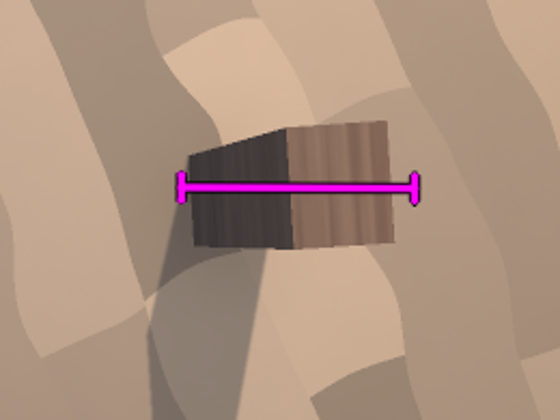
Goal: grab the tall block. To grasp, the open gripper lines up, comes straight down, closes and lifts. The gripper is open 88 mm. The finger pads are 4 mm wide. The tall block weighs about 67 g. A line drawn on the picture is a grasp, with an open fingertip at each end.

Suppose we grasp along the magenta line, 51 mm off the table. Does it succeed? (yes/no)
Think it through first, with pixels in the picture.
Open fingertips: [181, 187] and [414, 188]
Way in: clear.
The fingers overlap it by 30 mm from their tips.
Width at the pads: 33 mm
Once gripped, the pads press on it head-on.
Weight: about 67 g
Center of mass: [276, 192], 2 mm horizontally from the middle of where it's gripped
The pads can hold that.
Answer: yes
